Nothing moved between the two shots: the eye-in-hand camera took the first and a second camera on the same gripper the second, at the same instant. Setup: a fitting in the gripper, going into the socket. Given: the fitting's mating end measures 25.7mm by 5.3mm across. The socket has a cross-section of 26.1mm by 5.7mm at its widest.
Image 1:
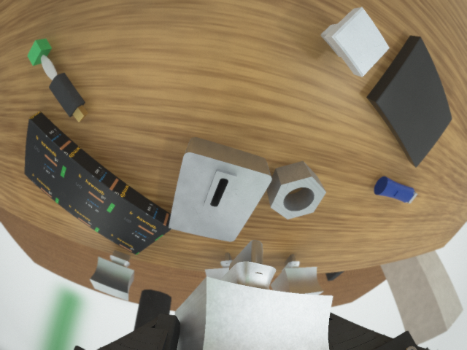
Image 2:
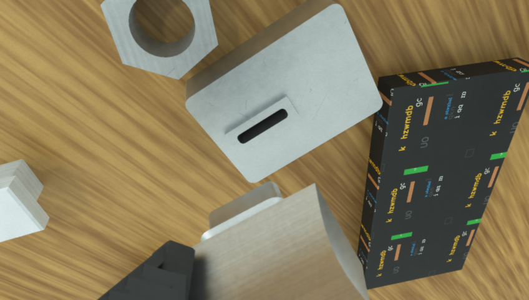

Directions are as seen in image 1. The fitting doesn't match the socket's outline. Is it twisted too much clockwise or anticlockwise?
clockwise

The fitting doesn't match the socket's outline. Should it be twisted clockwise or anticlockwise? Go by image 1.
anticlockwise

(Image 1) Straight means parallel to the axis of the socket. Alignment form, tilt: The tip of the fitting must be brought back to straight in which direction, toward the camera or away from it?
The tip must be brought back 2° toward the camera.

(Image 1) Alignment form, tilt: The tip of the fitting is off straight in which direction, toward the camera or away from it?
The tip is off straight by 2° away from the camera.

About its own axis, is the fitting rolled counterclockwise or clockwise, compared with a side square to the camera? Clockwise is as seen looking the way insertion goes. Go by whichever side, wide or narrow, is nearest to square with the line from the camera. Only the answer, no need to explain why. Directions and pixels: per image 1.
clockwise
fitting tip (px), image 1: (244, 254)
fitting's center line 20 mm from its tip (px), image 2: (255, 250)
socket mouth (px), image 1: (218, 193)

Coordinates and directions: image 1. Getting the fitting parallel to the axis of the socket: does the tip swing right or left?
left

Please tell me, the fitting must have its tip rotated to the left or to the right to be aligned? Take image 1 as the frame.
To the left.

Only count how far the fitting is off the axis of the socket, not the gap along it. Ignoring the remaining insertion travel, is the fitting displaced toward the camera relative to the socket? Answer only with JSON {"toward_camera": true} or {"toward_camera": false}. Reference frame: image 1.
{"toward_camera": true}
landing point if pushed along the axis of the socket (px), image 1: (239, 183)
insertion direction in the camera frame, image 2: [-0.18, -0.54, 0.82]
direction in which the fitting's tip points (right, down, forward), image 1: [0.07, -0.57, 0.82]
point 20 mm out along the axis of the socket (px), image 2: (270, 150)
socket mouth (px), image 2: (262, 126)
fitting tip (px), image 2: (242, 201)
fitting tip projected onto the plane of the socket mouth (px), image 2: (227, 125)

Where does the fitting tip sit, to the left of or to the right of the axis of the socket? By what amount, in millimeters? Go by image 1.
13.4 mm right

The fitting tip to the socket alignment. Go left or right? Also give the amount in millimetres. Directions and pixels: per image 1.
13.4 mm left
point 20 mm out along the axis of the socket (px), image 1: (217, 216)

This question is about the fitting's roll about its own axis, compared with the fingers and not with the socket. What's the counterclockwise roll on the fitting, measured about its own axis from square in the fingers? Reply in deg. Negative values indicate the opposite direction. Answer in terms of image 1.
-25

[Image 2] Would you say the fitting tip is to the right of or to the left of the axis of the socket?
left

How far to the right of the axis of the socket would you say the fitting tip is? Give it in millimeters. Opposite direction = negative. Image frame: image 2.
-15.2

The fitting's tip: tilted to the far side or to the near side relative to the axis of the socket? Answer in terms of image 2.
near side

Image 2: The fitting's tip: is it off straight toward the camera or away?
Toward, by 5°.
